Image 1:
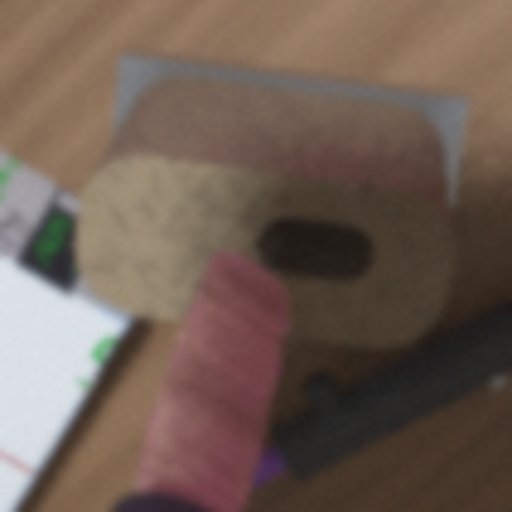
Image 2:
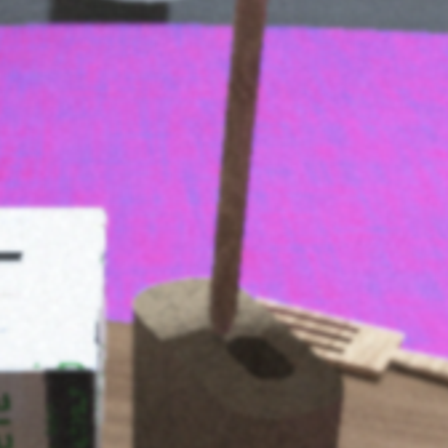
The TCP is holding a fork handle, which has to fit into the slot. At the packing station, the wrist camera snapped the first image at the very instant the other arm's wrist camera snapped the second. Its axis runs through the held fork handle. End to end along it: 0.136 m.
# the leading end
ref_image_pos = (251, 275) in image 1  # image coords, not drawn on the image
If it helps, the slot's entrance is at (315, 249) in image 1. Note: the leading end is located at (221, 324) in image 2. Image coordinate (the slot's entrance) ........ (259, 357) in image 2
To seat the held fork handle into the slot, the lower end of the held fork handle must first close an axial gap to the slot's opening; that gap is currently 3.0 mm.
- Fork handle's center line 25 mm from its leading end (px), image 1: (229, 351)
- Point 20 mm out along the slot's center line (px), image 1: (306, 313)
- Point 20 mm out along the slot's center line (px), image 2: (267, 245)
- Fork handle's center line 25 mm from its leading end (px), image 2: (233, 181)
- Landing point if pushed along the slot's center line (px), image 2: (220, 340)
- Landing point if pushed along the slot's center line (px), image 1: (253, 266)
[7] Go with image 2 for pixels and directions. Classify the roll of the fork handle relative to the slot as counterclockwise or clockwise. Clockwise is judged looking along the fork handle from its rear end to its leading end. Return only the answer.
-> Clockwise
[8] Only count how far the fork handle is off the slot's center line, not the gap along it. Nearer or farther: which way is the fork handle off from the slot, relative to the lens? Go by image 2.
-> Farther
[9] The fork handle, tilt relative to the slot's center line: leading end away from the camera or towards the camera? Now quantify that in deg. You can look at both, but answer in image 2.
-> 2.1° towards
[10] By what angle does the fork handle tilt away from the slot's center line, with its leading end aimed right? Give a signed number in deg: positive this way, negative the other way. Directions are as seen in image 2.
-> -1.8
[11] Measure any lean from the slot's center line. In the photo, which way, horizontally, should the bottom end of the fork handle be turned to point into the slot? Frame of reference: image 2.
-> Right
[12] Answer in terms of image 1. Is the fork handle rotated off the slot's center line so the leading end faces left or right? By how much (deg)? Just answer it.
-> 1.0° right
